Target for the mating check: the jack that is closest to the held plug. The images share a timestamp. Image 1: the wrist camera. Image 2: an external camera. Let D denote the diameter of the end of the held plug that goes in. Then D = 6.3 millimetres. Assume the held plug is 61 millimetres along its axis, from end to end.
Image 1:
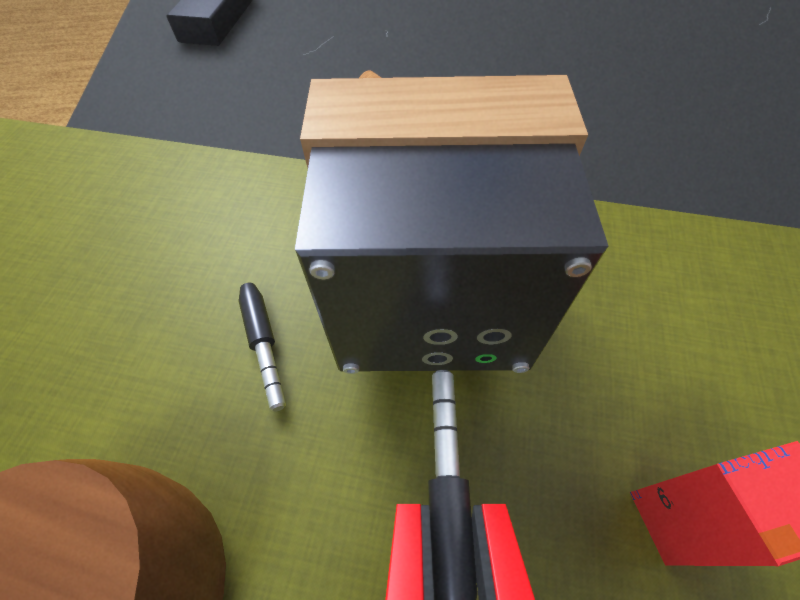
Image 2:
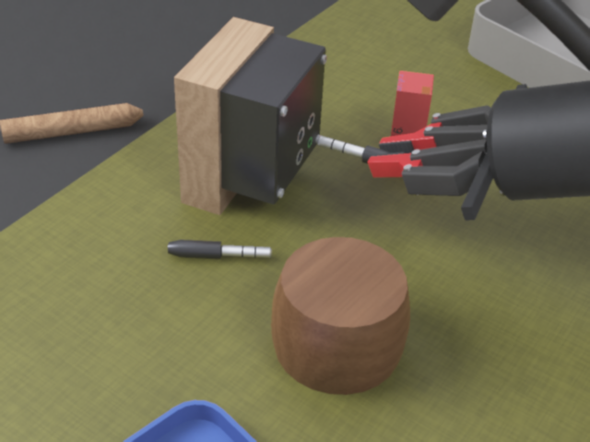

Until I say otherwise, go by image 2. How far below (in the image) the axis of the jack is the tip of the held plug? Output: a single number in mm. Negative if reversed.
0.0

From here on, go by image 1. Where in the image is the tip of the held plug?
[442, 372]

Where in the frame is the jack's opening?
[440, 337]

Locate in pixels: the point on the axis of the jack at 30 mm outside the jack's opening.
[445, 435]

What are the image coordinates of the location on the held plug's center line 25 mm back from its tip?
[447, 461]

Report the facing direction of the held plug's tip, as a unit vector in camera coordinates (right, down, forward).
[0.00, -0.85, 0.53]

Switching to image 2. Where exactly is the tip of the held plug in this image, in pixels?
[318, 140]

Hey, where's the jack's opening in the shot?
[300, 135]

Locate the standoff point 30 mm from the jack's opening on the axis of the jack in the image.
[346, 148]

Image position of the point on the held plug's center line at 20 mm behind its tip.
[349, 149]

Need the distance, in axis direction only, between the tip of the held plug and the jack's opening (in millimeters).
11.8

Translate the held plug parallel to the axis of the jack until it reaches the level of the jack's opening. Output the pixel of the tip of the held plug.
[300, 135]

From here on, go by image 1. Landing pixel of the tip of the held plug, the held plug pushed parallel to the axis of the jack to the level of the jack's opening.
[440, 337]
